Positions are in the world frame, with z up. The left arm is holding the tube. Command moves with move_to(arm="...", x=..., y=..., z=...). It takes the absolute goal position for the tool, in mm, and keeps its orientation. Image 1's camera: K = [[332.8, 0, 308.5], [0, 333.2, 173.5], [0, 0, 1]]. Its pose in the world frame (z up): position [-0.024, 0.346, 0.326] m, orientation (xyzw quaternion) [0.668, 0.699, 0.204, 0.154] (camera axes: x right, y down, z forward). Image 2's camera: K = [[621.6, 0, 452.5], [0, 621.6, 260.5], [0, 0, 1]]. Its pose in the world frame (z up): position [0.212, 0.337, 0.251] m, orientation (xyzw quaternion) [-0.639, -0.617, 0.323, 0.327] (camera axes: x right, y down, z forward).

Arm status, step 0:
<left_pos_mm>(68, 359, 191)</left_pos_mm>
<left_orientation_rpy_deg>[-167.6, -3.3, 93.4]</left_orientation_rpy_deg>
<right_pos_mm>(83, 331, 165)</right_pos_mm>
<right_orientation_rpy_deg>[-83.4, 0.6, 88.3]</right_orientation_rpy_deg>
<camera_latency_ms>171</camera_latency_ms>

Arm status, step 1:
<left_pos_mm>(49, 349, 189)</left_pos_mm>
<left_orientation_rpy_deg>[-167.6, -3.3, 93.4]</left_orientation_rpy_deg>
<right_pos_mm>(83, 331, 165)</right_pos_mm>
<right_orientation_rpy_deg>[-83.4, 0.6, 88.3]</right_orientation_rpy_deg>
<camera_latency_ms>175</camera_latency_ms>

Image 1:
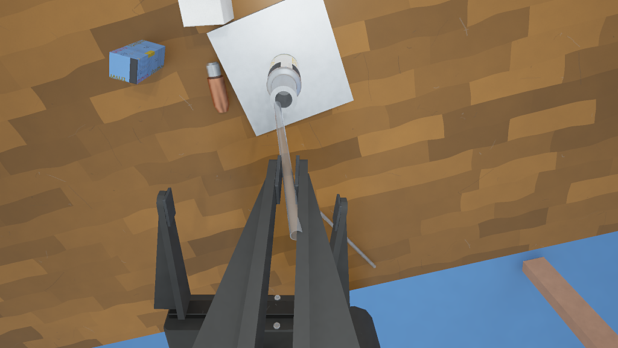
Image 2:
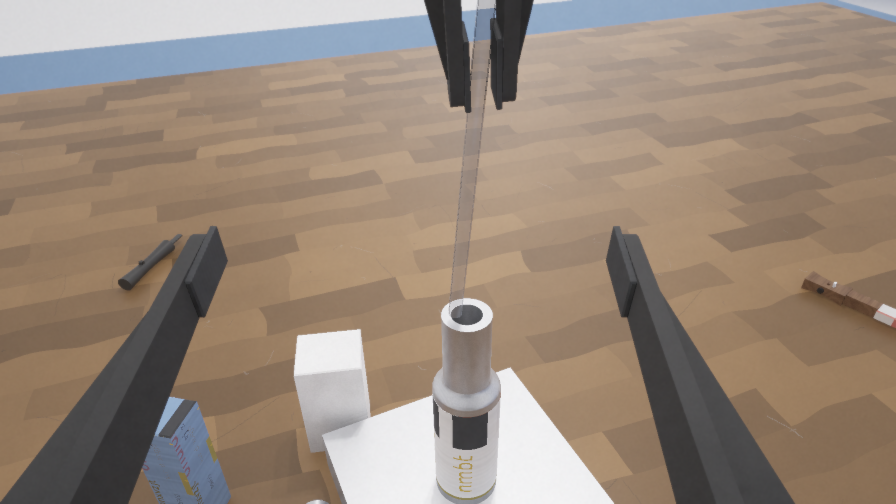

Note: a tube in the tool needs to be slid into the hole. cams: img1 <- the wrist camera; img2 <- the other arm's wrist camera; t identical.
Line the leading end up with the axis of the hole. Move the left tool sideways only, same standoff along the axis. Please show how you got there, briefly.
Now at (49, 349, 189)
Move by (-3, 4, 0)
x: 49 - 3 = 46
y: 349 + 4 = 353
z: 189 + 0 = 189
Final answer: move_to(arm="left", x=46, y=353, z=189)
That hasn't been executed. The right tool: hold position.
move_to(arm="right", x=83, y=331, z=165)
